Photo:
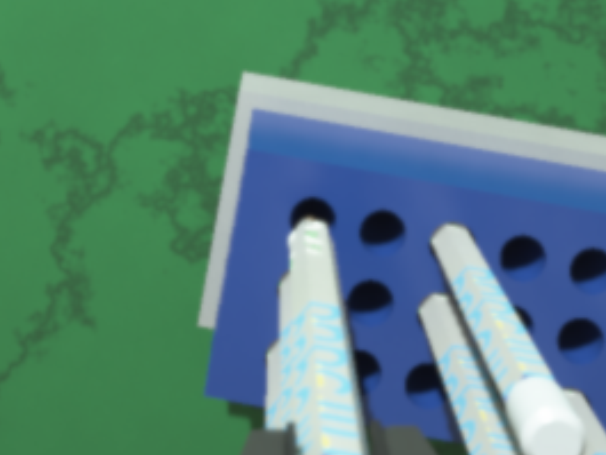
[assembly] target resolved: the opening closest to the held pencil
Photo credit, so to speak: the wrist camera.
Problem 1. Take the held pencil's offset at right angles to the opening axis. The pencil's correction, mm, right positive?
0.7 mm

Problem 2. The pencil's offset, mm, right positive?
-0.7 mm
